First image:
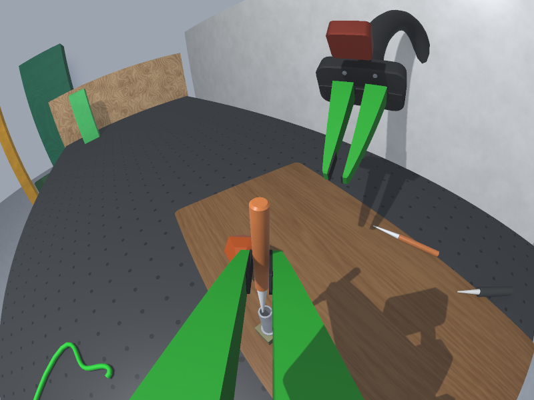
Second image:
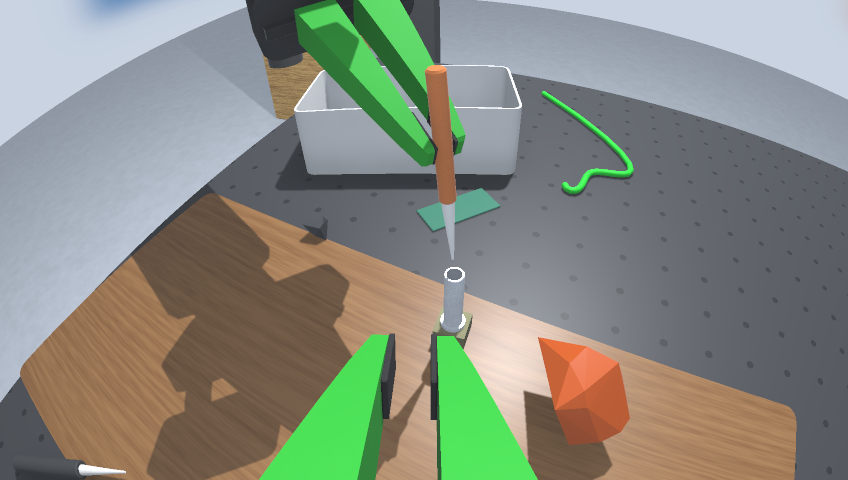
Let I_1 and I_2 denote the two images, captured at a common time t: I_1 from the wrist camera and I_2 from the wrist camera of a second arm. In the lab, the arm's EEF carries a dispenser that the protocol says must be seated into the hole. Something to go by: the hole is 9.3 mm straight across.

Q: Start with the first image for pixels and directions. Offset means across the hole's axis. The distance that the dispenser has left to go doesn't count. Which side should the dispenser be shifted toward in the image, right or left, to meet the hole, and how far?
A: Right, 1.9 mm
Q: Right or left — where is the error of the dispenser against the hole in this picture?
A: Left
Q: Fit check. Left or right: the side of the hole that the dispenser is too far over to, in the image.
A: Left
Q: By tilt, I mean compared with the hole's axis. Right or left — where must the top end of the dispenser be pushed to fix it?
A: It must be pushed to the left.
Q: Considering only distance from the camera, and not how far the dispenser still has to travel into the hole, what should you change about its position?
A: Move it farther from the camera
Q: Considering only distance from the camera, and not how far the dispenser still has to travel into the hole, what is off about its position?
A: It is too close to the camera
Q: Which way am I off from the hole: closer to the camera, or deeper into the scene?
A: Closer to the camera.
